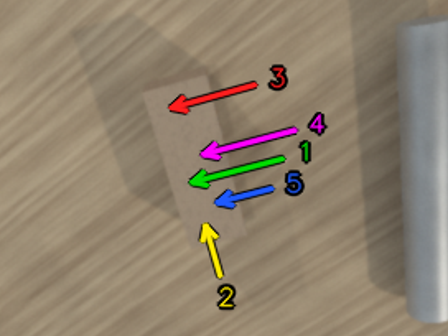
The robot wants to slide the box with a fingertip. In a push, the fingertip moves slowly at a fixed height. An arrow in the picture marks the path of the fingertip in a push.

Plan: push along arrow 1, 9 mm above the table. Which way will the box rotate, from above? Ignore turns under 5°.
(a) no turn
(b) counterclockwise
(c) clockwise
c
